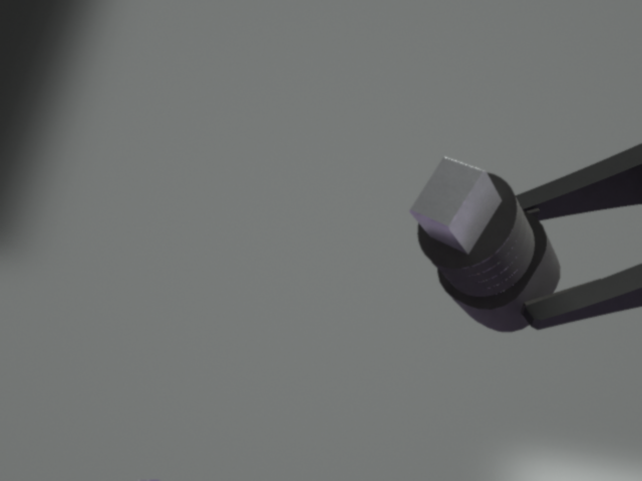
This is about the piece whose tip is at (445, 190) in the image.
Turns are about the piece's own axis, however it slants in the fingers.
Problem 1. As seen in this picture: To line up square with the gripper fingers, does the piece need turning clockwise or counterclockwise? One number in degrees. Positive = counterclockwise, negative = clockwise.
-27
